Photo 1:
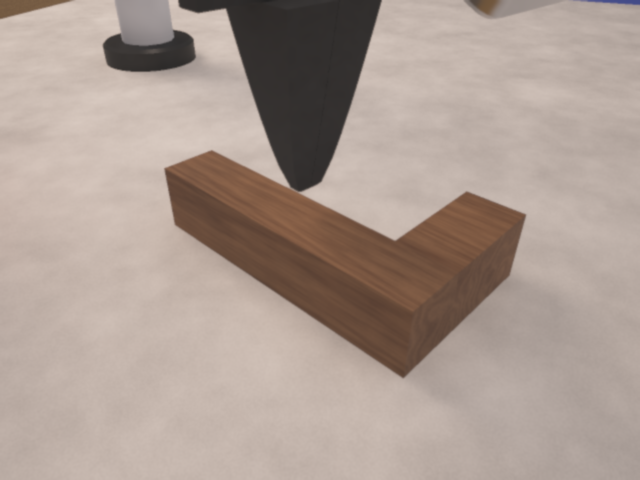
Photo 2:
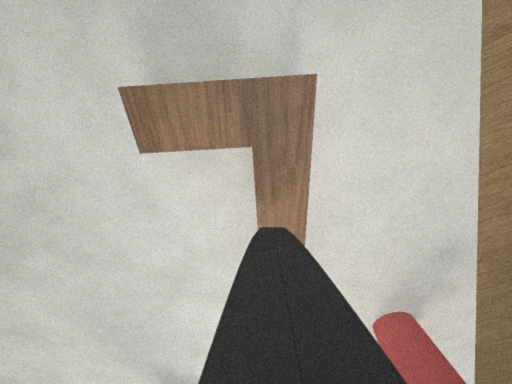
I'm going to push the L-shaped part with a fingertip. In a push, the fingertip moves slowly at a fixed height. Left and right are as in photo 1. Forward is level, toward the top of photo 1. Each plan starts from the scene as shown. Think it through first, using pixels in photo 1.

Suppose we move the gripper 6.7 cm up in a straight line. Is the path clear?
Path of the gripper's tip: (306, 187) to (304, 23)
Height above the table: 4.6 cm to 11.3 cm
Nothing is in the way.
Answer: Yes.

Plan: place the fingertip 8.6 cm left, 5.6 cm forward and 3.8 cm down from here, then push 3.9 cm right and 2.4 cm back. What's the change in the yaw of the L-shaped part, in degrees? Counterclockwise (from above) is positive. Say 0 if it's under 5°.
Center of mass: (334, 248)
Path: (156, 197) to (218, 220)
The line of the push goes through the center of mass.
That leaves almost no lever to turn it.
Answer: 0

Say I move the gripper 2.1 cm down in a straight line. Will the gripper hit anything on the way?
Path of the gripper's tip: (306, 187) to (306, 226)
Height above the table: 4.6 cm to 2.5 cm
After 1.2 cm, a finger hits the L-shaped part at (309, 211).
Answer: Yes.
